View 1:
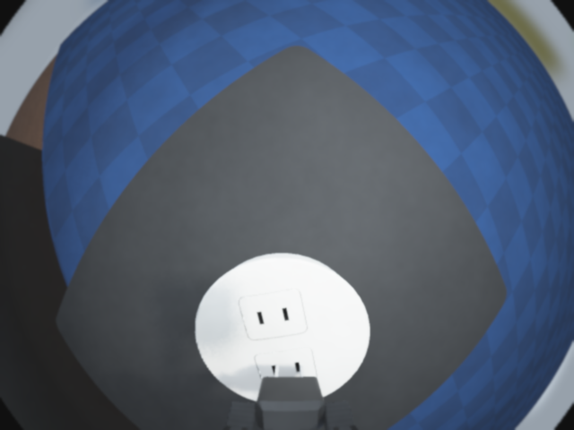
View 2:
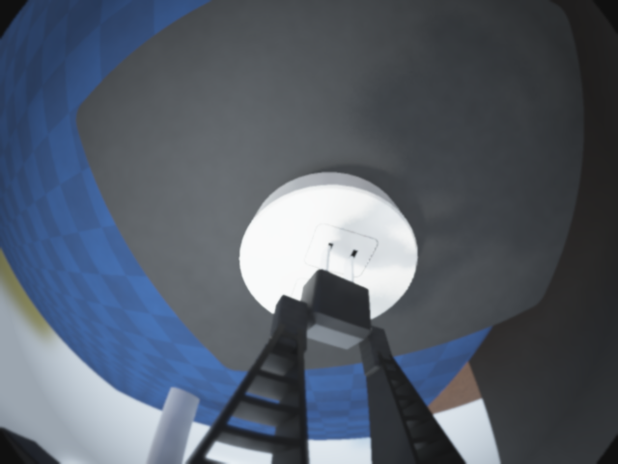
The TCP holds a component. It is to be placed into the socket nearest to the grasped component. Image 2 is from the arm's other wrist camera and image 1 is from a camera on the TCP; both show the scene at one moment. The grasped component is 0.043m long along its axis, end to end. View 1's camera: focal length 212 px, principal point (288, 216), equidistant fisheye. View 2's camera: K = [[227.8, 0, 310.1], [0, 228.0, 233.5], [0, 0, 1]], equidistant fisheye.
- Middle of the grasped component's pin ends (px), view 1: (289, 370)
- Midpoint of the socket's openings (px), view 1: (286, 368)
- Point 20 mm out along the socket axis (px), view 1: (285, 392)
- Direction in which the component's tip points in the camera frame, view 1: [0.00, 0.22, 0.97]
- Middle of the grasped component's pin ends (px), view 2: (337, 254)
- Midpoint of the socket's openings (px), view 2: (341, 252)
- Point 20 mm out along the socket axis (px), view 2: (344, 279)
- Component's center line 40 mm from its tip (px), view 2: (333, 329)
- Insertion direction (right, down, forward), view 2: [0.04, -0.50, 0.87]
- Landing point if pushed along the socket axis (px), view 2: (337, 252)
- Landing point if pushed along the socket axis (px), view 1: (289, 367)

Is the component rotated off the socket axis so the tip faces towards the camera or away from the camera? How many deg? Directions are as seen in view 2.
Towards, 7 degrees

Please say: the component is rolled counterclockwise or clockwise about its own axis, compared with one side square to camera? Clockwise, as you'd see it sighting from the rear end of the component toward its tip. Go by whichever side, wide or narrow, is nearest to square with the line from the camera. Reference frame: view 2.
Clockwise

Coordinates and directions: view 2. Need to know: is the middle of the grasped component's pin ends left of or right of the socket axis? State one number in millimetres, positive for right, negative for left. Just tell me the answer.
-1.8

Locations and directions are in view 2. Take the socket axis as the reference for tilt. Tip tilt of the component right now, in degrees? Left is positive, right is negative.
-6°

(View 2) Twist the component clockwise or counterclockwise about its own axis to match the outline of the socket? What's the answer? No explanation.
Counterclockwise

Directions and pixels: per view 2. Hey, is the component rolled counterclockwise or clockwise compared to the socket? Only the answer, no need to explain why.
Clockwise
